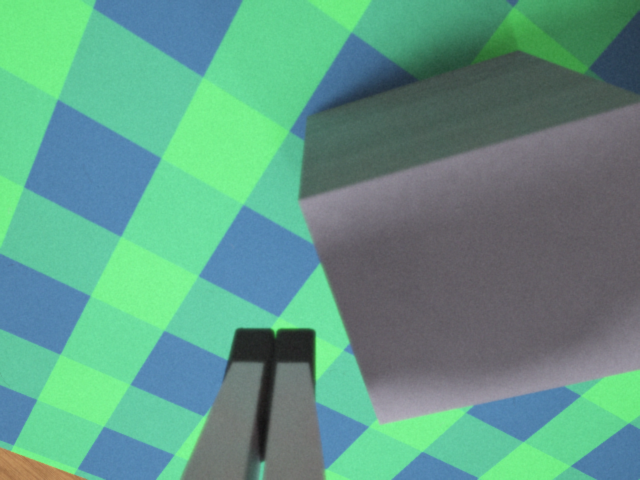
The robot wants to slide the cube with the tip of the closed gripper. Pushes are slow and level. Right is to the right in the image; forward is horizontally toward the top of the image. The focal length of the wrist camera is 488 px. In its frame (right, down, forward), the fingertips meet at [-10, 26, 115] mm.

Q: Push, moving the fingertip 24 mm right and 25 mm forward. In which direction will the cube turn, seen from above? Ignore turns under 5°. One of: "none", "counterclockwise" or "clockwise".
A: clockwise

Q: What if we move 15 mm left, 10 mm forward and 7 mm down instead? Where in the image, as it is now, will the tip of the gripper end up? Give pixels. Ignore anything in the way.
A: [215, 298]
